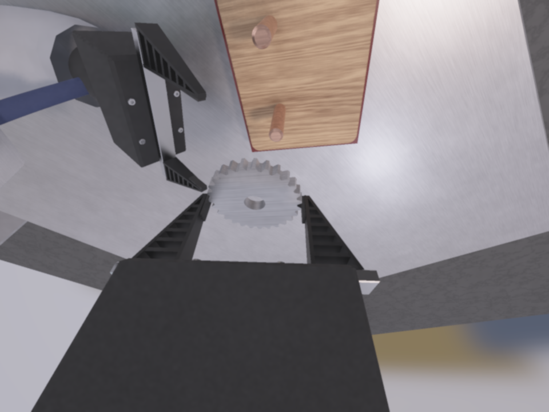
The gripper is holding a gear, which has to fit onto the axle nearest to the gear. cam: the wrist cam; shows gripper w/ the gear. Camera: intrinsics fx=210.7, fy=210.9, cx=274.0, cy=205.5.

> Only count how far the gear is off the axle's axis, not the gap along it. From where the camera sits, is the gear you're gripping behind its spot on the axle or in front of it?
Behind
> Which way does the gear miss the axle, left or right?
left
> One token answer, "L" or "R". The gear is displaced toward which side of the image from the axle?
L
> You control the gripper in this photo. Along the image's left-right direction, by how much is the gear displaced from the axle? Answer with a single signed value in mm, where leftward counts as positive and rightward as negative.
+6.8 mm
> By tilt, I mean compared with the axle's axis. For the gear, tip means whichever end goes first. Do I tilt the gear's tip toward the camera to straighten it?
No.
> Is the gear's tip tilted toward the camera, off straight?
Yes.
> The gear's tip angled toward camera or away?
toward
